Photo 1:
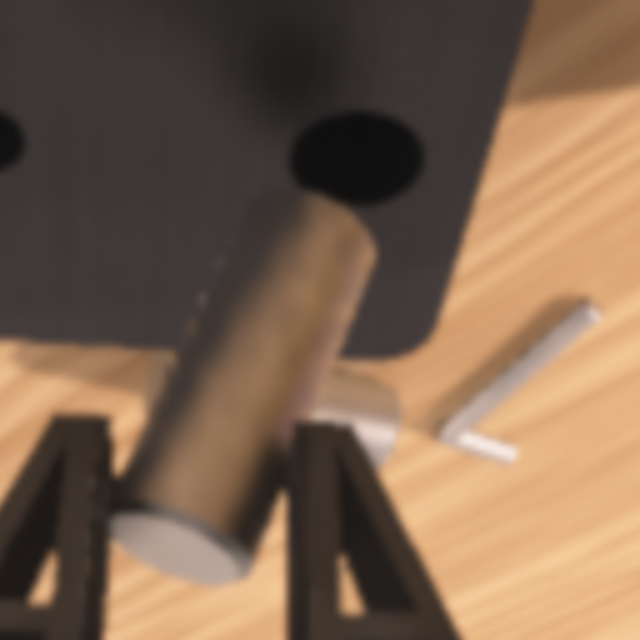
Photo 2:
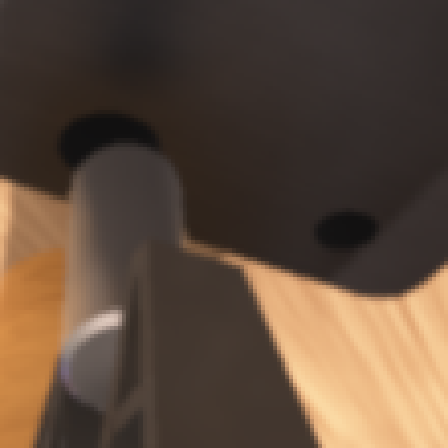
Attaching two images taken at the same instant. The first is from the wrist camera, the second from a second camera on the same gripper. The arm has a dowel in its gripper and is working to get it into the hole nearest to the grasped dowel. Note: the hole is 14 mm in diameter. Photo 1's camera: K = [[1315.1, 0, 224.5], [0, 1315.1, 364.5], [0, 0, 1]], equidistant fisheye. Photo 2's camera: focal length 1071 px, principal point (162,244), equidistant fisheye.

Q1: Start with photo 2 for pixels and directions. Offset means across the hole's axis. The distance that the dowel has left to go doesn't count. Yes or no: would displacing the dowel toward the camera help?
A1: No

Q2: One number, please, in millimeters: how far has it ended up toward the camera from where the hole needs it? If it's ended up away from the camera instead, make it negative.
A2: +4.5 mm

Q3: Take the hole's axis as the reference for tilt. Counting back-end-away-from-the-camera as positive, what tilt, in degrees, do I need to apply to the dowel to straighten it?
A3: 20 degrees

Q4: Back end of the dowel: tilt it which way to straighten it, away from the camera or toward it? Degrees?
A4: Away from the camera, 20°

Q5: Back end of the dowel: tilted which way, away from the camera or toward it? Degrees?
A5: Toward the camera, 20°

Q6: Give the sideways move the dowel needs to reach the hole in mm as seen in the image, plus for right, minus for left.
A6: -2.5 mm

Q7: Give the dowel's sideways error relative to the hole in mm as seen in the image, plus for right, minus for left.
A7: +2.5 mm

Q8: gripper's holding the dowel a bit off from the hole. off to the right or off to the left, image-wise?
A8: to the right
